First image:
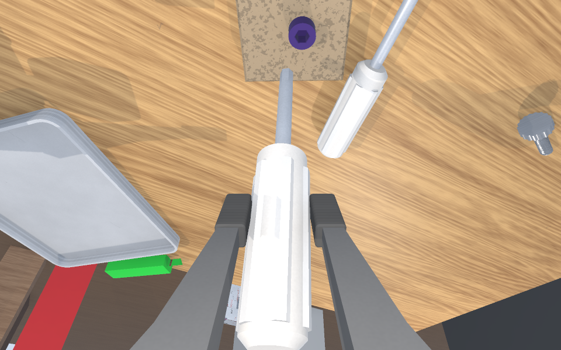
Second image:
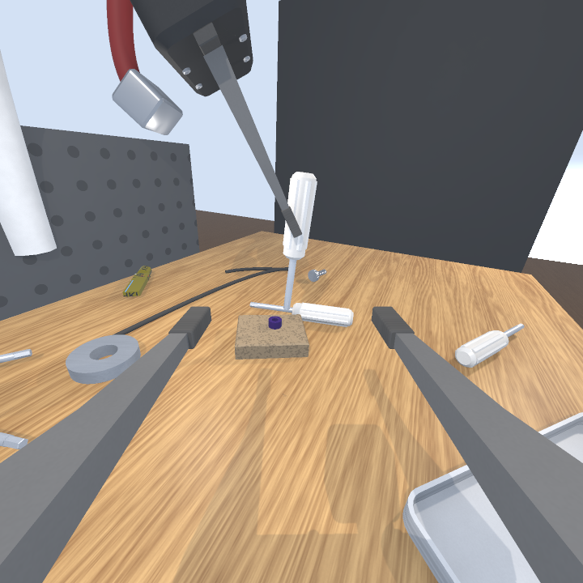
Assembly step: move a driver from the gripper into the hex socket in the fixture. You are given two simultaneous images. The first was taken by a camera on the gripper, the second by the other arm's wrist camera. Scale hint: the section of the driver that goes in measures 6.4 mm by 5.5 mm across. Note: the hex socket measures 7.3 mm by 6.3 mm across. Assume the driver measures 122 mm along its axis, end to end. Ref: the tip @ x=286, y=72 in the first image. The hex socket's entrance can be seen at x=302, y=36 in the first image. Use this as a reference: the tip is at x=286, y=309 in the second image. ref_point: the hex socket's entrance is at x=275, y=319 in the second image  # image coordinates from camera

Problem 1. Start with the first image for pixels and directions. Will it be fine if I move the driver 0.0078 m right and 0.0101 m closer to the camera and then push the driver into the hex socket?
No. Swing the driver's back end 4° closer to the camera, pivoting on its tip. Turn it 9° clockwise, as seen from its back end. Then make that move, and guide it straight in.
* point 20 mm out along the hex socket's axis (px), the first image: x=303, y=57
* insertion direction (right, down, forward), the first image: [0.02, -0.74, 0.68]
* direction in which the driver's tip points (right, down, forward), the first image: [0.04, -0.78, 0.62]
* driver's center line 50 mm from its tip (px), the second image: x=293, y=260
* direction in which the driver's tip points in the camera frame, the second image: [-0.12, 0.89, 0.43]
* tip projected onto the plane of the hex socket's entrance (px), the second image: x=285, y=323
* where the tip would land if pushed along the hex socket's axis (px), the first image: x=286, y=56
